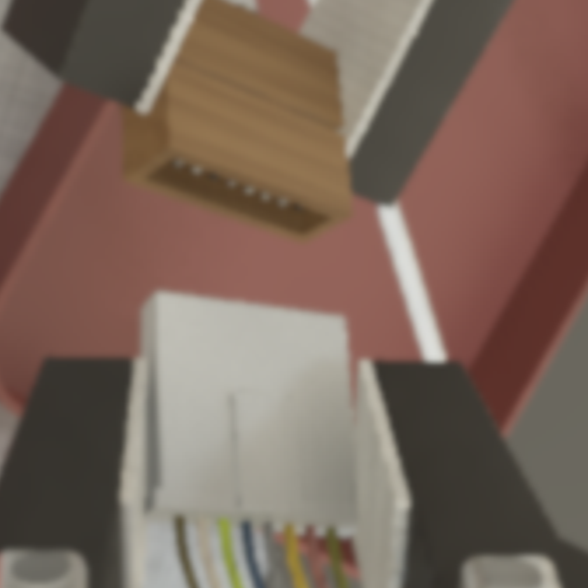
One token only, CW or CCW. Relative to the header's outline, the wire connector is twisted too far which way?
CCW

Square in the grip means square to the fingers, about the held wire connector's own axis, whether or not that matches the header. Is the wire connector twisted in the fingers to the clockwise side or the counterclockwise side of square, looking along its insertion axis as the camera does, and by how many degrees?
the clockwise side, 21.6 degrees

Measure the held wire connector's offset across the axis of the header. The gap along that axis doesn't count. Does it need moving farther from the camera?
No.
